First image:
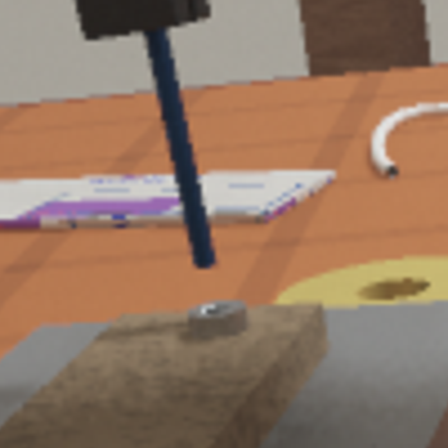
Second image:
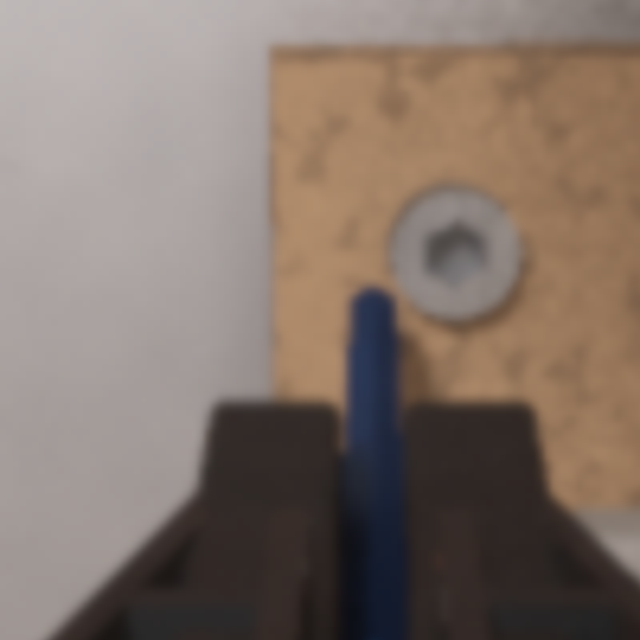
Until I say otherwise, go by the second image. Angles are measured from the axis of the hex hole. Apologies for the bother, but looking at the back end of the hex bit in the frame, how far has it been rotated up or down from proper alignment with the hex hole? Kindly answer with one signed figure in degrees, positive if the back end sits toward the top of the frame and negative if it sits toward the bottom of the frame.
-4°
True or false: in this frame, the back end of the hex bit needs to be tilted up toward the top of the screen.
True
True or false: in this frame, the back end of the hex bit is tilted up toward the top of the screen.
False
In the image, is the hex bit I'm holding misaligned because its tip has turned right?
Yes
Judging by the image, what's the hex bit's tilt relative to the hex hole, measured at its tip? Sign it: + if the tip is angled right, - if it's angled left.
4°
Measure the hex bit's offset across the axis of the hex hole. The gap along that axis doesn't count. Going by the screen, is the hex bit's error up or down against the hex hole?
The error is down on the screen.
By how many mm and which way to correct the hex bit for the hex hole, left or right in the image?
5.7 mm right
